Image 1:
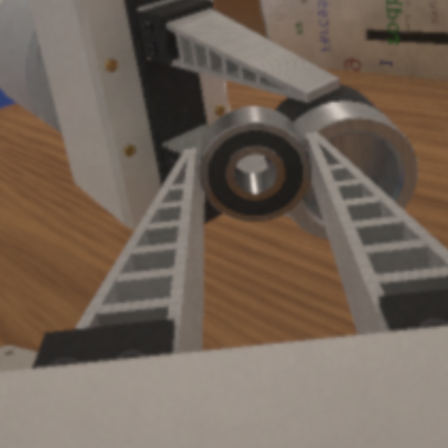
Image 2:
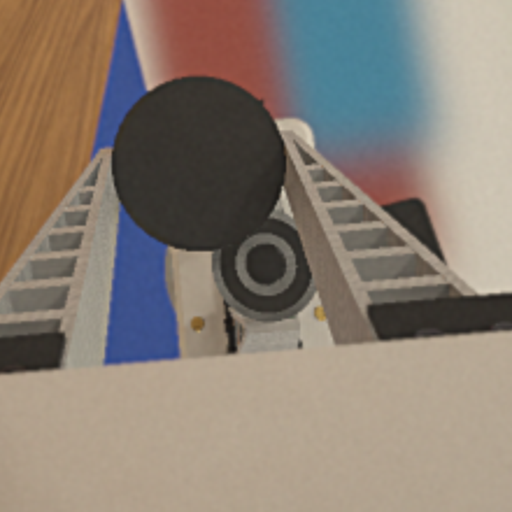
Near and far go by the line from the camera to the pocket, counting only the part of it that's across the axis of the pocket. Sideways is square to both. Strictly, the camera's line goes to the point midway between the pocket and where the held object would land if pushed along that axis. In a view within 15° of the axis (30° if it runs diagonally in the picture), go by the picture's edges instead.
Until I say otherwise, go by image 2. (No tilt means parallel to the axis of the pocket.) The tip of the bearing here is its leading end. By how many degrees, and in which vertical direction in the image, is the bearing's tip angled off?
7° up
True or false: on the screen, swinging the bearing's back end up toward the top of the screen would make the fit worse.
False
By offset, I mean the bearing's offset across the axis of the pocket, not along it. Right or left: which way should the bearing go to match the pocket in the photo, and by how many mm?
Left, 15.1 mm
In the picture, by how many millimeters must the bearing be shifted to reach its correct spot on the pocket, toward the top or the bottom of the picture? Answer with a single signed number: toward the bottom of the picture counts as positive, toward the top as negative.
-22.0 mm
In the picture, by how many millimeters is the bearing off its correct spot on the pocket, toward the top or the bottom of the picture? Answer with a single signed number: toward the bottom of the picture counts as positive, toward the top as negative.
+22.0 mm
